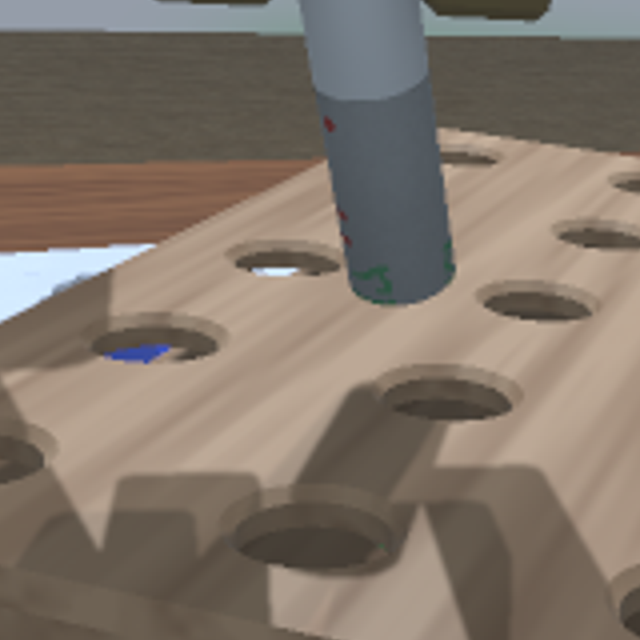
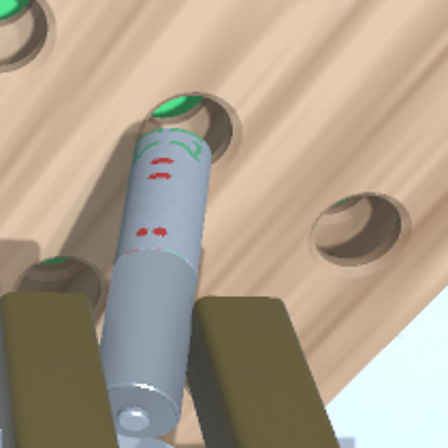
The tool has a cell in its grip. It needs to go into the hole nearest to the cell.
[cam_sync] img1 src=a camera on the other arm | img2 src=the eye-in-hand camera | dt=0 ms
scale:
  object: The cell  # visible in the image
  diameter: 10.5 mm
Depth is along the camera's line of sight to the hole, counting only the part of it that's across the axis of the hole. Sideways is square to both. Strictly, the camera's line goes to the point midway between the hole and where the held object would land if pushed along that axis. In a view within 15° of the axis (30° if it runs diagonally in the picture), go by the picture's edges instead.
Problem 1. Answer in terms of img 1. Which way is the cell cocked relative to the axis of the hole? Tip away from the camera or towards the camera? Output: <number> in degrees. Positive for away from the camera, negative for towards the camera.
16.7
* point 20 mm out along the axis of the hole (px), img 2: (215,214)
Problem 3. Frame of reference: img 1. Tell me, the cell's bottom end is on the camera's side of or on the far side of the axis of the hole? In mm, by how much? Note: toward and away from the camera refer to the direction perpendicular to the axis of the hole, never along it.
3 mm to the far side
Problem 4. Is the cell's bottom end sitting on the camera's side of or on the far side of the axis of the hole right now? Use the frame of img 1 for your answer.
far side
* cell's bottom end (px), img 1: (403,277)
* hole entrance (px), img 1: (447,390)
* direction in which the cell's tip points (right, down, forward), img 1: [0.06, 0.83, 0.56]
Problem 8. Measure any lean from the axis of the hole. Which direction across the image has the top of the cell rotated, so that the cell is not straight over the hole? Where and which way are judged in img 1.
Left
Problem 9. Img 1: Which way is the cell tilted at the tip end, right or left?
Right
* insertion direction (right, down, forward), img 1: [-0.09, 0.95, 0.29]
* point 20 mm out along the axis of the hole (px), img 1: (461,196)
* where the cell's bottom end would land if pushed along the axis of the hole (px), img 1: (396,378)
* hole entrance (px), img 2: (188,139)
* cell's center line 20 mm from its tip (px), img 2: (156,262)
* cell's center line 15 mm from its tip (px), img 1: (382,146)
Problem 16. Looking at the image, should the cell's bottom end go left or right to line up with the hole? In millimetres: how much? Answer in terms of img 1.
5 mm right
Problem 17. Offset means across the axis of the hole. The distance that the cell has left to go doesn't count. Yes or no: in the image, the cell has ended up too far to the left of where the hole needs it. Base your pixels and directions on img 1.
Yes
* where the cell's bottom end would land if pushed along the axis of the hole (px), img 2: (160,117)
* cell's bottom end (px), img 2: (172,154)
